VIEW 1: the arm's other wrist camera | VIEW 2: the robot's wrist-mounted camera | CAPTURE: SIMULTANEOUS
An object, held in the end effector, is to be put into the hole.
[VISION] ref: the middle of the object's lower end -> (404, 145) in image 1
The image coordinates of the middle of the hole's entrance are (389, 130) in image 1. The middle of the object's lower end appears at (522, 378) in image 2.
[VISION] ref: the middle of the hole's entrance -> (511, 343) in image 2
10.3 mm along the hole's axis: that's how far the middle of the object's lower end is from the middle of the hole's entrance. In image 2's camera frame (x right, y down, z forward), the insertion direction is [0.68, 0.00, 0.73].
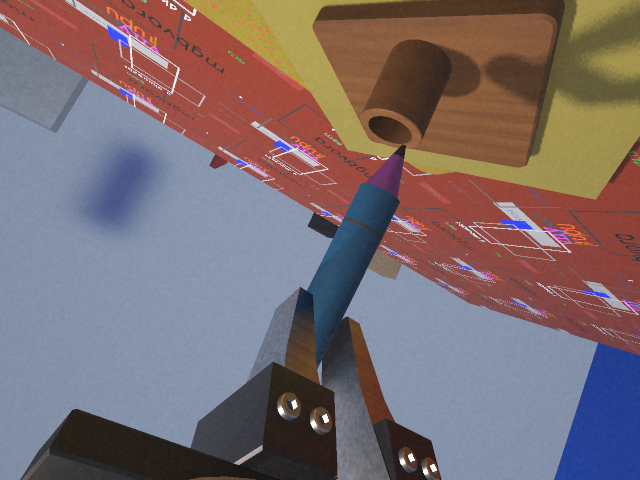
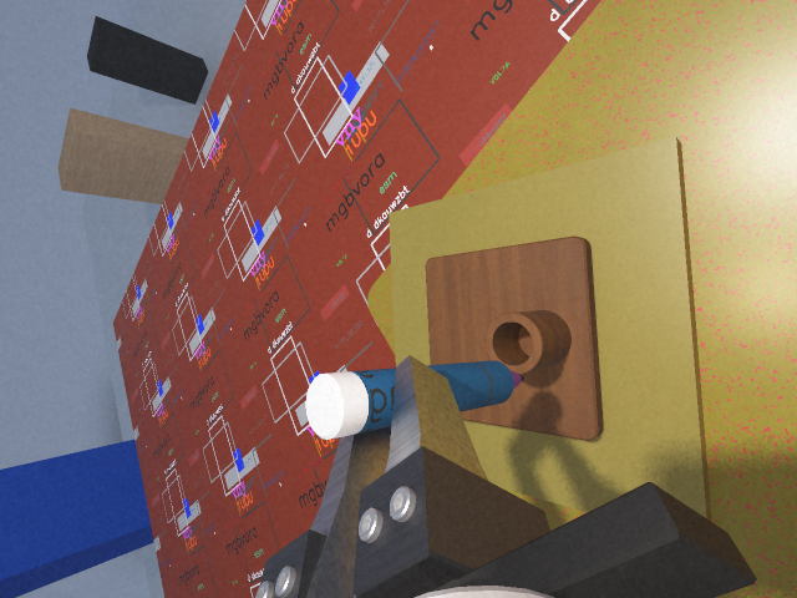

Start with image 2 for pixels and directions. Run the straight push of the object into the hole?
Not yet. Swing the object's tail end 5 degrees down in the image and 2 degrees towards the camera, pivoting on its leading end. Move the object 14 mm up in the image and 5 mm away from the camera. Then guide it straight in.
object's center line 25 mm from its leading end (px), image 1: (373, 207)
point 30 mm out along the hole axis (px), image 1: (359, 196)
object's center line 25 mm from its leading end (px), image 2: (485, 383)
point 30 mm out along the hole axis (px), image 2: (473, 351)
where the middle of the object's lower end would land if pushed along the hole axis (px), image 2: (533, 374)
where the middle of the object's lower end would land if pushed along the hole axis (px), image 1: (414, 120)
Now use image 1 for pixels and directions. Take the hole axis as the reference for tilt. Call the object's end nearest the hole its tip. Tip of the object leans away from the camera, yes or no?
No
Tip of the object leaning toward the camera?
Yes
